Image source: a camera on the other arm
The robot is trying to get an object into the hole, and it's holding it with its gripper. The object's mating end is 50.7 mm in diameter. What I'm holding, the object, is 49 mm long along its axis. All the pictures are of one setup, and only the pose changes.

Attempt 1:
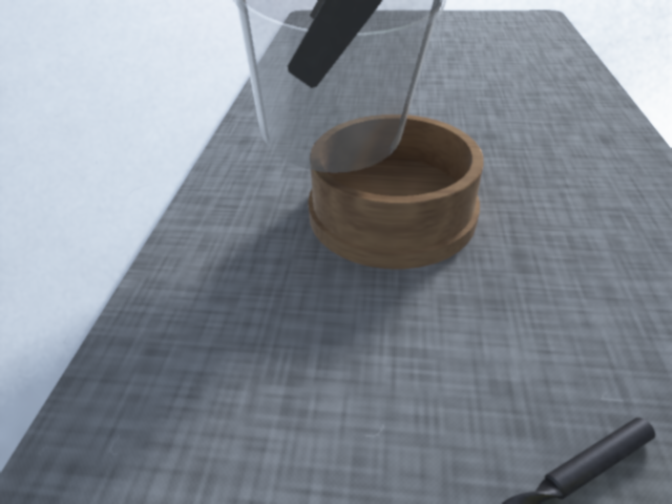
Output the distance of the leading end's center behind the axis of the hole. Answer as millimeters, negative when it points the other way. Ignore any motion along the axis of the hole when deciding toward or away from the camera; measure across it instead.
-2

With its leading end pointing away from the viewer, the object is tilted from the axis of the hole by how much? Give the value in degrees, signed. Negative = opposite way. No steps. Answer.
11

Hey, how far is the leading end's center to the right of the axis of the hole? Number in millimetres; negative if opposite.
-23

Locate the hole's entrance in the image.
(395, 152)

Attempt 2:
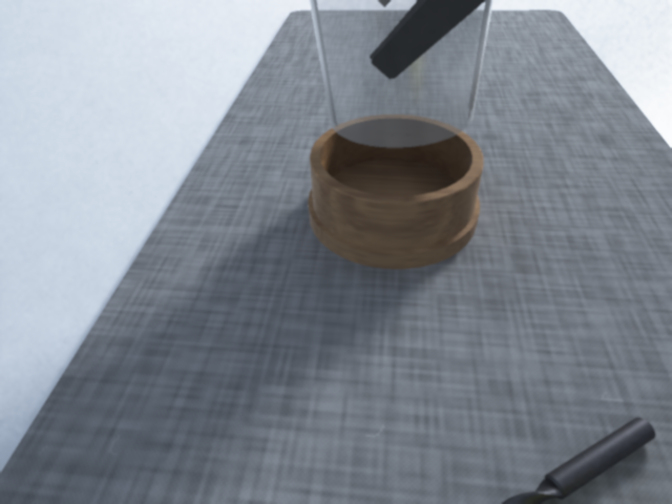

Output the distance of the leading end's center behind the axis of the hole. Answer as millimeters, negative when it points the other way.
4

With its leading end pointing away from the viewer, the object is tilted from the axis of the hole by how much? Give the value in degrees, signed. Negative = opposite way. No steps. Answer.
-3

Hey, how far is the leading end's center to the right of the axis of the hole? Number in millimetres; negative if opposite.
1

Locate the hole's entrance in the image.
(395, 152)

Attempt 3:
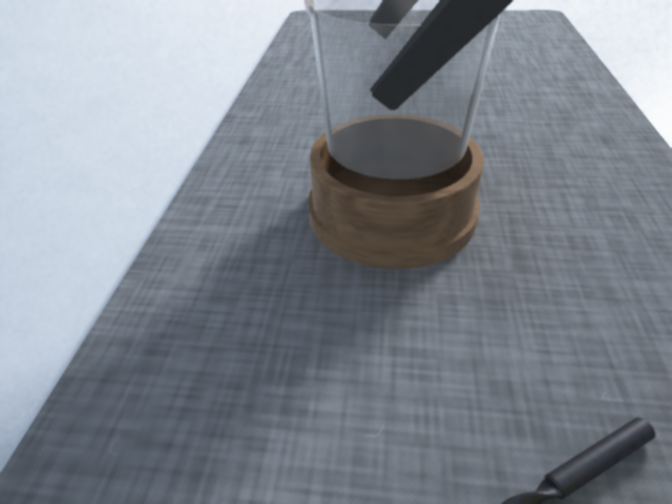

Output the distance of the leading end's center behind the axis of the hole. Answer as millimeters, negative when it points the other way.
0

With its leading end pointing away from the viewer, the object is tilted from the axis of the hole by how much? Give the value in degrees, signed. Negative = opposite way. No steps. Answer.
0

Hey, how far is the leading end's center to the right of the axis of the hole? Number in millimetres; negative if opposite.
0

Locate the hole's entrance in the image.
(395, 152)

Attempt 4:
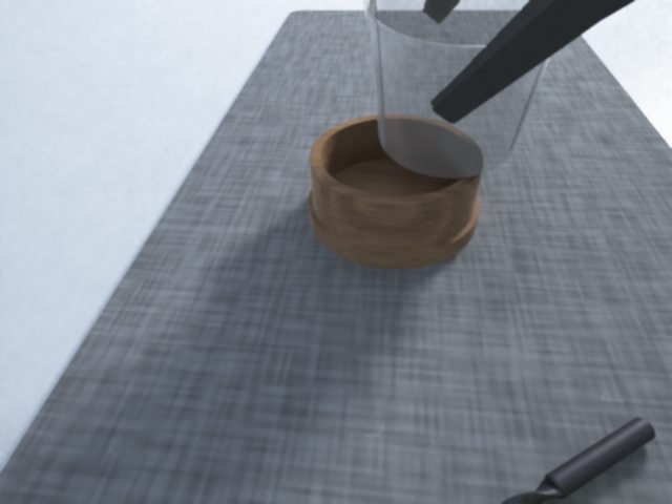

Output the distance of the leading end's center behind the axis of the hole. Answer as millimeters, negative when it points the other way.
8

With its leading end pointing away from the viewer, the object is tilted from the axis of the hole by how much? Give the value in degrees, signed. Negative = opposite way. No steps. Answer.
9

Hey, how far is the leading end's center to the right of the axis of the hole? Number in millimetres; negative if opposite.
18

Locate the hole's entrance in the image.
(395, 152)

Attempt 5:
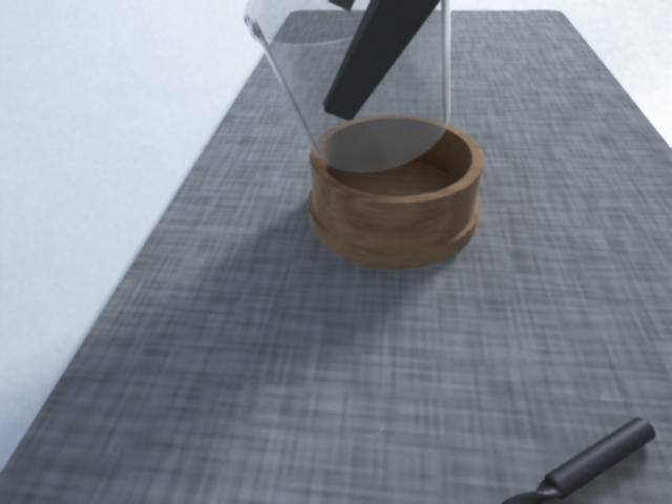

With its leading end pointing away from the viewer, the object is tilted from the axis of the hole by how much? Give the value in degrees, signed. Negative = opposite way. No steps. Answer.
12

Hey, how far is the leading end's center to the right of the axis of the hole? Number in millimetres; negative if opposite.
-7

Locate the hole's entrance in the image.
(395, 152)

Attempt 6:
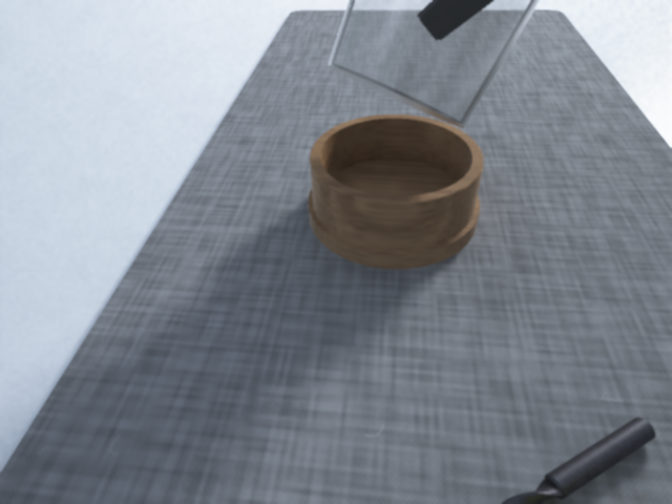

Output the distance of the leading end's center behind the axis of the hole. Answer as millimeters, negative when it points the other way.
-2

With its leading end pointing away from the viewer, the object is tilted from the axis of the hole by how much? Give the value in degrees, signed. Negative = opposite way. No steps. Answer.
-26

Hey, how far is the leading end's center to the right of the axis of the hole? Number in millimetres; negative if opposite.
-1

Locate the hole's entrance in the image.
(395, 152)

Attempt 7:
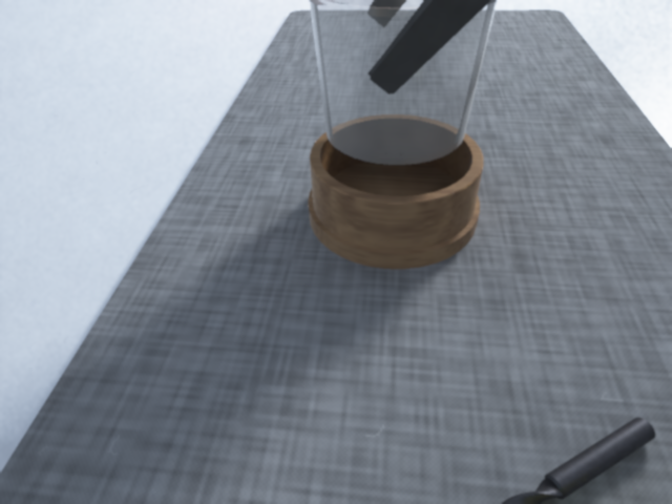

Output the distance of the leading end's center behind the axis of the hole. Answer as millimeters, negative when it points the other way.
4

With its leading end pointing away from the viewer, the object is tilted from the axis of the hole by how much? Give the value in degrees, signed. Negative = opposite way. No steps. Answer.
0

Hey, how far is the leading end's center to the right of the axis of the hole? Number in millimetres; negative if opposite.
-1

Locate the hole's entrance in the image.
(395, 152)

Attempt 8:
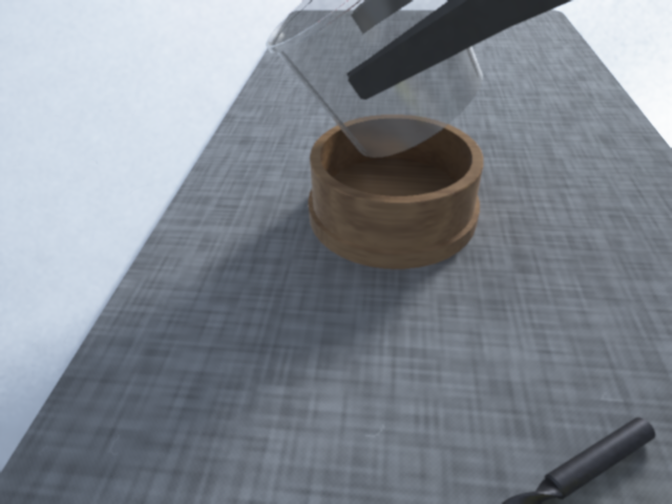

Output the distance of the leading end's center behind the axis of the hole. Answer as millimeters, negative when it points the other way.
8

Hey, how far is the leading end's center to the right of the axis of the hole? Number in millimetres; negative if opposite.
6

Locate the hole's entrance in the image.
(395, 152)
